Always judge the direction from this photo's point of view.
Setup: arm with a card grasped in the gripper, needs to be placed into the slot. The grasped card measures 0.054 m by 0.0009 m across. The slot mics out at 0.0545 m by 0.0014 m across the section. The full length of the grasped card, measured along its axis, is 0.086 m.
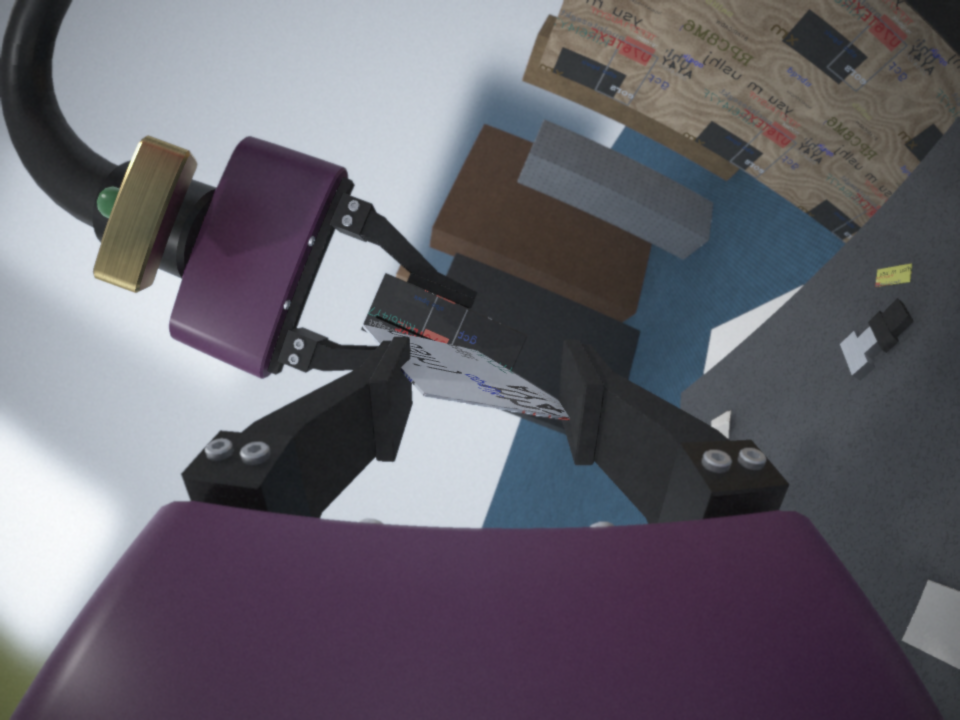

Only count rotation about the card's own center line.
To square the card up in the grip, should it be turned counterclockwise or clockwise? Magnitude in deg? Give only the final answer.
17° counterclockwise
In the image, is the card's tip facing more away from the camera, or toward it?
Away
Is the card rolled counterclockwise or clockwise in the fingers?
Clockwise
